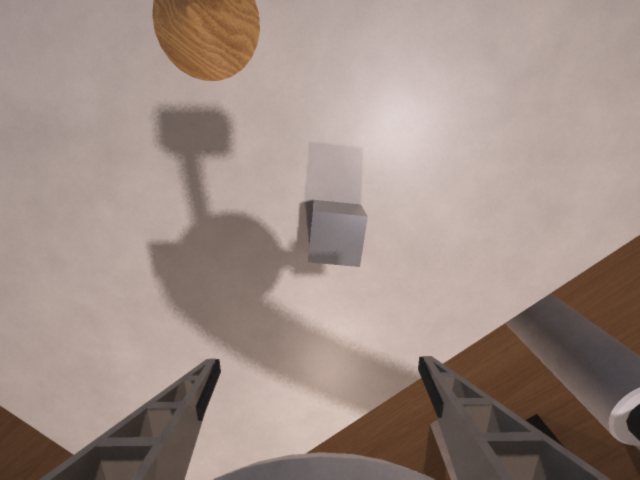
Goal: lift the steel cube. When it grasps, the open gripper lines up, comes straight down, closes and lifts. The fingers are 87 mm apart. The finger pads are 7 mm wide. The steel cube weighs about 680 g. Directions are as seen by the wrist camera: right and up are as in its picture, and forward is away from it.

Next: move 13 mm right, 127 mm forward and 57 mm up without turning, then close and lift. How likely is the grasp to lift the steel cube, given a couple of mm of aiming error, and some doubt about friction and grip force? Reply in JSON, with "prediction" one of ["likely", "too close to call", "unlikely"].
{"prediction": "too close to call"}

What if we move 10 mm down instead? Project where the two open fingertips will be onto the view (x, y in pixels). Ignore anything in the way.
(220, 386) and (418, 384)

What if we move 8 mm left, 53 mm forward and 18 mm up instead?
(233, 301) and (378, 299)

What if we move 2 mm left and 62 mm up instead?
(215, 224) and (413, 222)

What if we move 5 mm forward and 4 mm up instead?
(223, 352) and (414, 350)

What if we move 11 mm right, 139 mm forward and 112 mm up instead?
(281, 173) and (383, 172)

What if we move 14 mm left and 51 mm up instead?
(188, 248) and (386, 246)

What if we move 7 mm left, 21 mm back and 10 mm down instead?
(186, 413) and (417, 410)

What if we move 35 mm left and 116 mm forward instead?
(220, 309) and (330, 308)
